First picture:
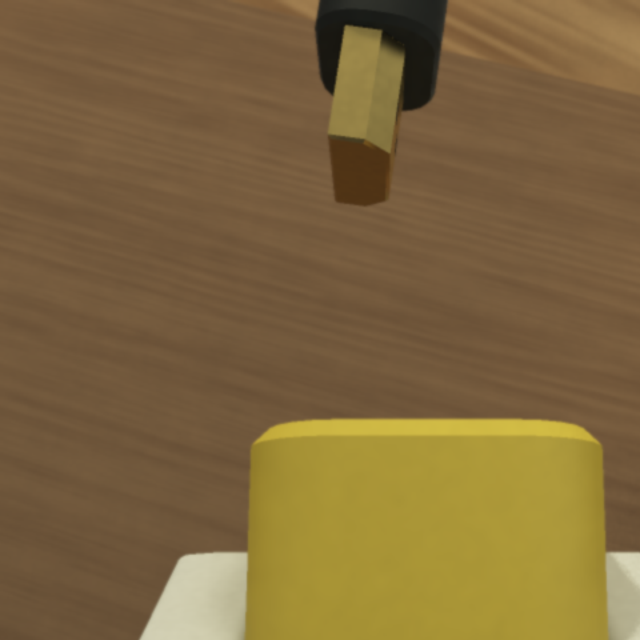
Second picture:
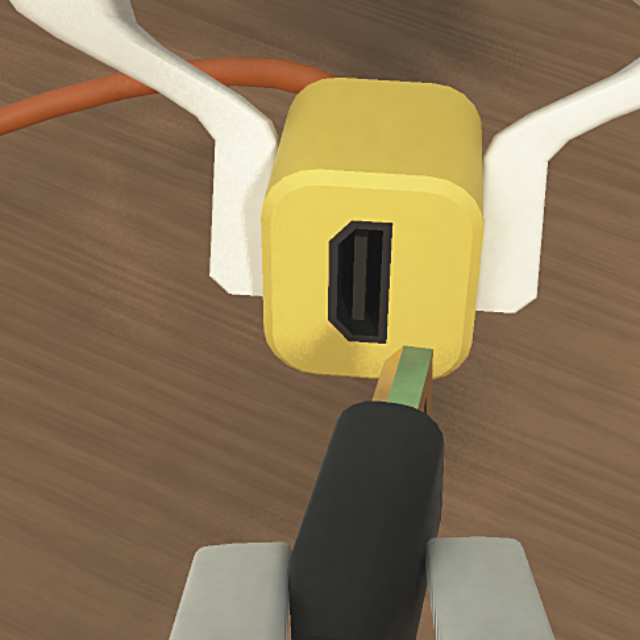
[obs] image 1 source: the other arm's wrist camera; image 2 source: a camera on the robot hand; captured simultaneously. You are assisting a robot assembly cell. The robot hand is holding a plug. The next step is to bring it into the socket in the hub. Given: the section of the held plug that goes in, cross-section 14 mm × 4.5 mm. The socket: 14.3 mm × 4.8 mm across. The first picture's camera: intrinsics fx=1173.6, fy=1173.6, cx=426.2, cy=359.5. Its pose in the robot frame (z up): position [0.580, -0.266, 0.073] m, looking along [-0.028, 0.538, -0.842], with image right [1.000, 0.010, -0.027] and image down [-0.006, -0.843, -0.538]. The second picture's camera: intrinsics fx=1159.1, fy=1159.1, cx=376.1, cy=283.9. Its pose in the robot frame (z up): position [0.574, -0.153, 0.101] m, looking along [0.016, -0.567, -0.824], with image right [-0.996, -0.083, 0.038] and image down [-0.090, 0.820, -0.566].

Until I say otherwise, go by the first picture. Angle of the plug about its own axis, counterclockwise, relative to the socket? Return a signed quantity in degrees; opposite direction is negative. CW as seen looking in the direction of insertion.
2
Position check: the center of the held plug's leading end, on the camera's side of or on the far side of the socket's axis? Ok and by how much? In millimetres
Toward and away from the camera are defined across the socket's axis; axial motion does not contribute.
Camera's side, 1.2 mm
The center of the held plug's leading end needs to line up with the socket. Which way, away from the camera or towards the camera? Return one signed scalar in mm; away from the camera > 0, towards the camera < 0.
1.2
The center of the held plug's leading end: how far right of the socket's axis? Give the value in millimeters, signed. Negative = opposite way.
-6.3
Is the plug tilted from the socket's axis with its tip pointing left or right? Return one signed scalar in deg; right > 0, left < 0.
-8
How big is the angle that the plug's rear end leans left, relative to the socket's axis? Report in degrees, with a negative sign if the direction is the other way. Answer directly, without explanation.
-8
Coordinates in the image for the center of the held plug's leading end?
x=360, y=176
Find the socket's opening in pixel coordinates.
x=441, y=446
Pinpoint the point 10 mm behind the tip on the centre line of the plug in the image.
x=378, y=57
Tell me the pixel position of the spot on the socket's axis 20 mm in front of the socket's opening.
x=441, y=192
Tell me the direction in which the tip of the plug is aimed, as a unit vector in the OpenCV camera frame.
[-0.13, 0.97, -0.21]
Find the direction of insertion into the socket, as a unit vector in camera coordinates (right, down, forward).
[0.00, 0.98, -0.22]
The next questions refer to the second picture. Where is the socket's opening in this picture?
x=358, y=283
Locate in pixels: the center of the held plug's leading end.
x=408, y=403
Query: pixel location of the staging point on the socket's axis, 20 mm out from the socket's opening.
x=342, y=403
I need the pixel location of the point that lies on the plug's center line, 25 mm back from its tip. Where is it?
x=352, y=611
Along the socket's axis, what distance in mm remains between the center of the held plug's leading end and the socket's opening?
20.8 mm
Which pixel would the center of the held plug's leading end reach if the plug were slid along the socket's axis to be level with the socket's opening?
x=416, y=277
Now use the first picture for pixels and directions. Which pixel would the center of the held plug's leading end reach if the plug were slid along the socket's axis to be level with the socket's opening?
x=356, y=444
